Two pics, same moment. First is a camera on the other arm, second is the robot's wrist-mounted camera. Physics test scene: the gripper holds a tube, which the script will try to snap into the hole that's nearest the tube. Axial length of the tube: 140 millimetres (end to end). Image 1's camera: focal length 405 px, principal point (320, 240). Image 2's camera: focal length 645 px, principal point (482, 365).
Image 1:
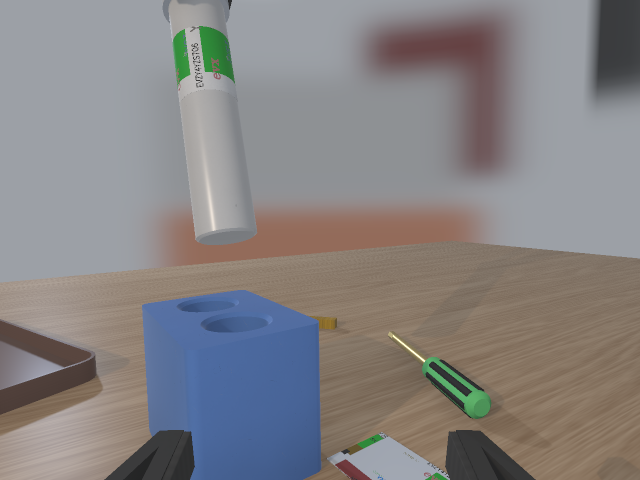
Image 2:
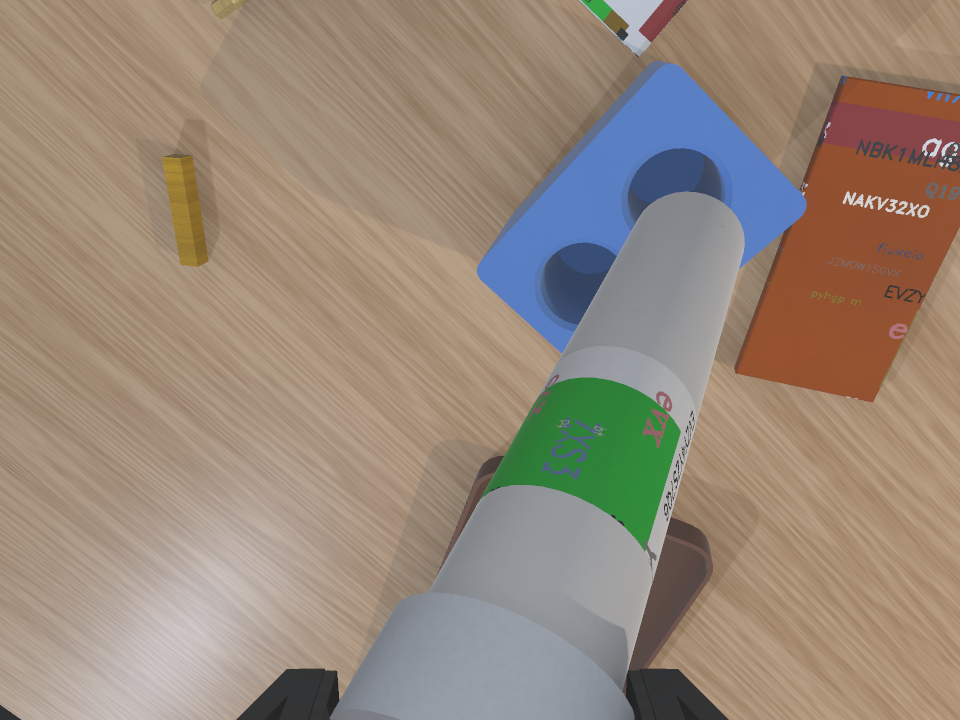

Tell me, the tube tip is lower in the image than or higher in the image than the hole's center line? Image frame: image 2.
Lower

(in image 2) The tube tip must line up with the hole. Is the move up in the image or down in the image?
Up

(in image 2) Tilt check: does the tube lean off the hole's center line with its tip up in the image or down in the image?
Up

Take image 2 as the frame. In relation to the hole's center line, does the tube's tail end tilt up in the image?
No
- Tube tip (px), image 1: (227, 238)
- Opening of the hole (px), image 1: (237, 321)
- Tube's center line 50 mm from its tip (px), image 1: (214, 141)
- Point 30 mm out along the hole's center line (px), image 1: (234, 259)
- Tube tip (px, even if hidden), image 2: (687, 241)
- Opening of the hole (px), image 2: (676, 198)
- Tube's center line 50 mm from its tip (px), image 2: (642, 349)
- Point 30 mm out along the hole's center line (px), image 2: (684, 220)
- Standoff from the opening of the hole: 40.1 mm
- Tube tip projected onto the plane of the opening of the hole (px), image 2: (676, 208)
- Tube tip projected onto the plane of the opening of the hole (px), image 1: (230, 321)

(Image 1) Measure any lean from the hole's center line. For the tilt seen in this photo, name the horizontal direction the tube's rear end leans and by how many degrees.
Left, 5°

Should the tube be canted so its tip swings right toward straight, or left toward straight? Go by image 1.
Left
